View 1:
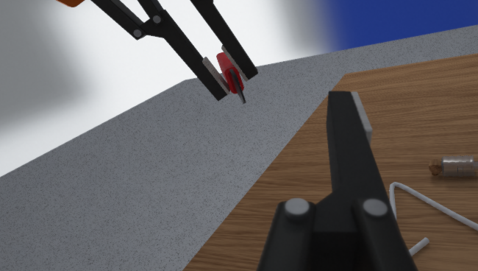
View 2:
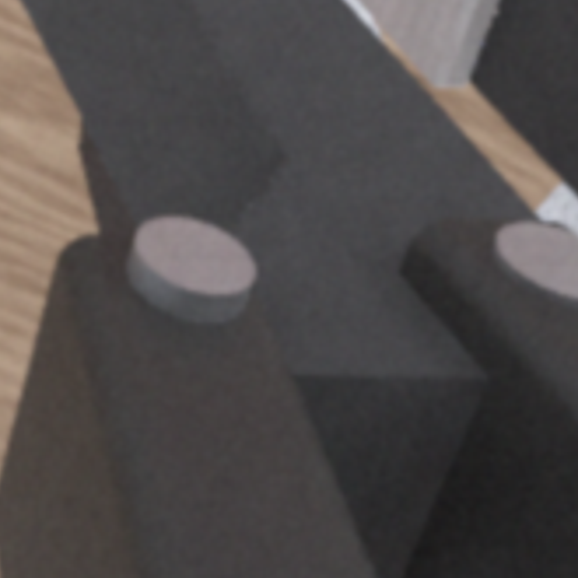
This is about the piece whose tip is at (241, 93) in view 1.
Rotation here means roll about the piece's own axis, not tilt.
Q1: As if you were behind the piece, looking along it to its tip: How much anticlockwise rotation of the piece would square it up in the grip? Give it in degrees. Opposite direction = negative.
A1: -17.9
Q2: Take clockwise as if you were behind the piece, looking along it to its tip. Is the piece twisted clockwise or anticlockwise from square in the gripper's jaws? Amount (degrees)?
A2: 17.9° anticlockwise
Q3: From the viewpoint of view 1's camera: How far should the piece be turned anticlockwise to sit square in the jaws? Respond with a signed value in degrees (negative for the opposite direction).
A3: 17.9
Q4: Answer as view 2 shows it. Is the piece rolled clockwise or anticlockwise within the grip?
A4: Anticlockwise
